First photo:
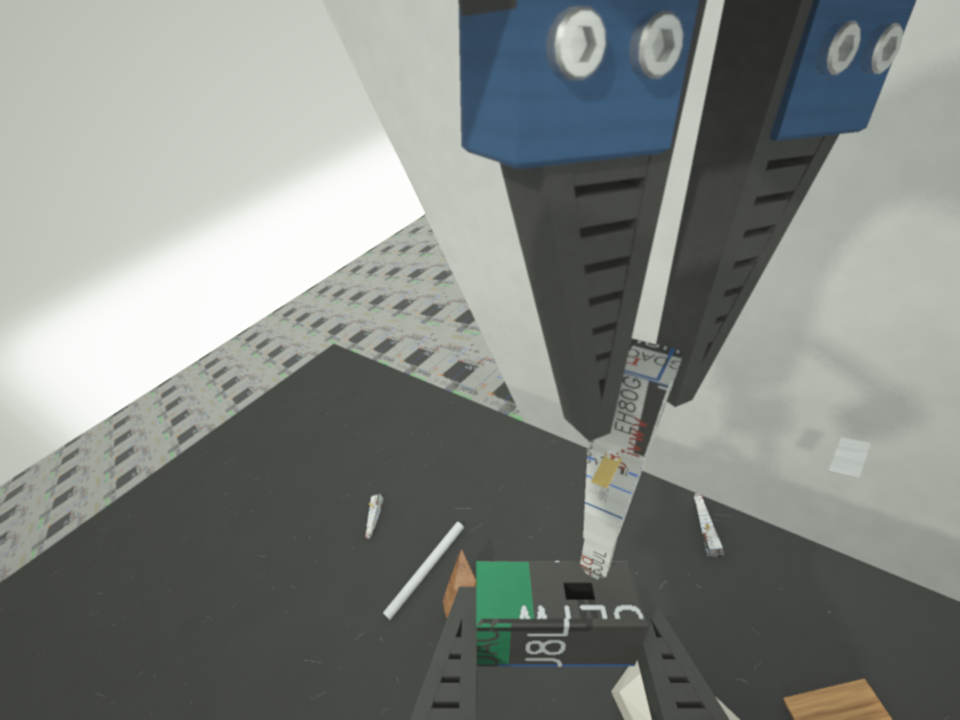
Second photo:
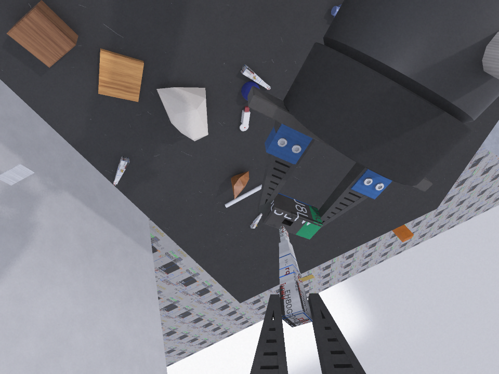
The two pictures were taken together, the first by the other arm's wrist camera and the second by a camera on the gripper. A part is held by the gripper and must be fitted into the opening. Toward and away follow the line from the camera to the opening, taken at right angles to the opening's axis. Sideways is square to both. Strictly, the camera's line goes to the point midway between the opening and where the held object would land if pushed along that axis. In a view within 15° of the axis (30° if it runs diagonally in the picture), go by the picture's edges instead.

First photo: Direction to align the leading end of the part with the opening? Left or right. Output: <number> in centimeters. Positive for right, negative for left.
-0.2
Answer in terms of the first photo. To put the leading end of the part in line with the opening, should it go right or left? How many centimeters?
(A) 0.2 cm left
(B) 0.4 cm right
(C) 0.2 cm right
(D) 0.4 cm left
A
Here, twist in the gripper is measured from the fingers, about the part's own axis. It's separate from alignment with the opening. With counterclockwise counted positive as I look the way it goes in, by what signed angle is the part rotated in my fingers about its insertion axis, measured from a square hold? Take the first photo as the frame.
31°
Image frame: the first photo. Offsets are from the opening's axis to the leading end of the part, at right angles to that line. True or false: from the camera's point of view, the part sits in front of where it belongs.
False
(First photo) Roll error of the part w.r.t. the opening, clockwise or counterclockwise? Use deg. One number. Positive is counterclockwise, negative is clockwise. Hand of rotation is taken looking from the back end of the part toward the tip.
-31
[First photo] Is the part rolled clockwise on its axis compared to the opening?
yes
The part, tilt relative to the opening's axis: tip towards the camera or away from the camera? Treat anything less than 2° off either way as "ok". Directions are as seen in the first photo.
ok
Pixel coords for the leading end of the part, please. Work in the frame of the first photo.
(593, 574)
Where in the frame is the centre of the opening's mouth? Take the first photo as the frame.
(579, 591)
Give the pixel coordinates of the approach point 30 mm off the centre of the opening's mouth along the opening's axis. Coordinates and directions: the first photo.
(599, 484)
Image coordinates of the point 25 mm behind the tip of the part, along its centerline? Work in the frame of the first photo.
(612, 485)
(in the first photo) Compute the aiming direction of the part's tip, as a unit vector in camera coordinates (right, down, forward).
[0.00, 0.85, 0.53]
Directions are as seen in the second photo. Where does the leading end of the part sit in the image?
(282, 227)
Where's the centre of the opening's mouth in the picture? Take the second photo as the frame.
(287, 222)
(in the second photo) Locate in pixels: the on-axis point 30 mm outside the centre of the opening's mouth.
(295, 267)
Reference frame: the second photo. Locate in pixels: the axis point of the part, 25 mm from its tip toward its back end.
(288, 264)
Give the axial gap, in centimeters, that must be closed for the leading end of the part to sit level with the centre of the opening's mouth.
0.3 cm
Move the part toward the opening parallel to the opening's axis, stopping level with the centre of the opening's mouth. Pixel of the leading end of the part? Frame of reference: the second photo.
(282, 222)
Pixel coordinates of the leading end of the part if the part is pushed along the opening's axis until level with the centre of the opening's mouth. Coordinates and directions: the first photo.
(591, 584)
